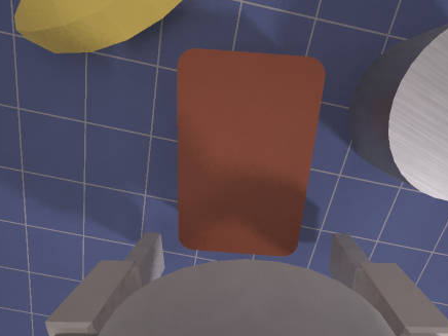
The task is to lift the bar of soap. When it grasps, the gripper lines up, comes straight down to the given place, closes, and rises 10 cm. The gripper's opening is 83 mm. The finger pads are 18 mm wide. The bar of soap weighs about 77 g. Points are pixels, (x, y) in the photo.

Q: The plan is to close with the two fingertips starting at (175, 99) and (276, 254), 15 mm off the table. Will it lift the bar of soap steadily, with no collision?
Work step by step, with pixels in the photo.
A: Way in: a finger hits the bar of soap at (177, 92).
Answer: No
